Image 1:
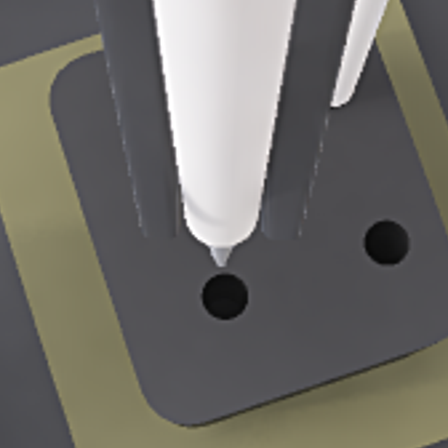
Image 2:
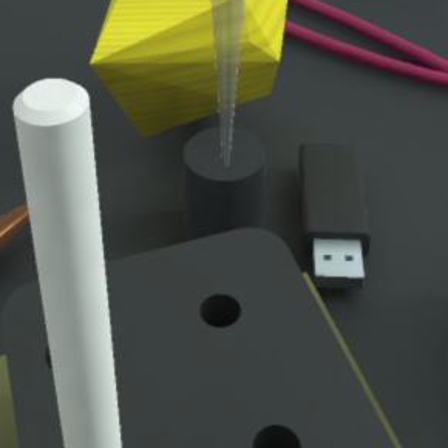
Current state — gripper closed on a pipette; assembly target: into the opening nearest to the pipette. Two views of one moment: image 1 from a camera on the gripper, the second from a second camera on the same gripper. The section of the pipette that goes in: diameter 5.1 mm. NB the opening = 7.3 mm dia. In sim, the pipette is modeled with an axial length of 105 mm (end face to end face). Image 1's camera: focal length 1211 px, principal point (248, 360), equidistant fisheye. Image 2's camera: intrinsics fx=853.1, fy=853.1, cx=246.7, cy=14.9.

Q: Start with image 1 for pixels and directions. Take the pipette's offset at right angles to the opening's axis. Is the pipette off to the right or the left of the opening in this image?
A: The left
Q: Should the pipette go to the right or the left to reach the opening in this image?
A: The right
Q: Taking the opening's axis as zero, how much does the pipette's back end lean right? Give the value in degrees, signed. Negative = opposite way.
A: 0
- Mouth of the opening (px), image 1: (225, 296)
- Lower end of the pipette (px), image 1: (221, 262)
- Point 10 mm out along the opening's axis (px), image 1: (225, 288)
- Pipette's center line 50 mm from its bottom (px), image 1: (222, 176)
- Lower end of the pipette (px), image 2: (225, 163)
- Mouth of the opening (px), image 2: (220, 310)
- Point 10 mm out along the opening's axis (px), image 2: (220, 270)
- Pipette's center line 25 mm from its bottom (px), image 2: (227, 26)
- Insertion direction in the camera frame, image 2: [-0.02, 0.85, 0.52]
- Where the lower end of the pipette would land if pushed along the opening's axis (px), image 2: (224, 311)
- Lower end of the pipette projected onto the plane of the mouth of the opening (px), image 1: (220, 295)
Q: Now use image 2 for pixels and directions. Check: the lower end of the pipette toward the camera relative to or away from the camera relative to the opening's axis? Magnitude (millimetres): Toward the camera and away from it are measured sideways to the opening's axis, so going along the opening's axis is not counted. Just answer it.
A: Toward, 0.2 mm
